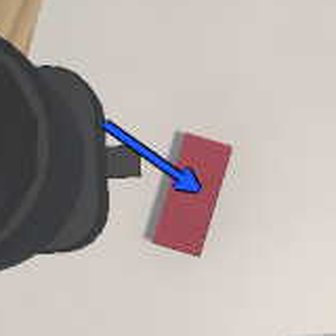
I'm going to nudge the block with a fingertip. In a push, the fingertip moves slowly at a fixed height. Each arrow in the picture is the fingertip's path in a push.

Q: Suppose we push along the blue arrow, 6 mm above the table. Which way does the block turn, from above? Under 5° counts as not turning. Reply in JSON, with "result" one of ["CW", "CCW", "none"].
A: {"result": "CW"}
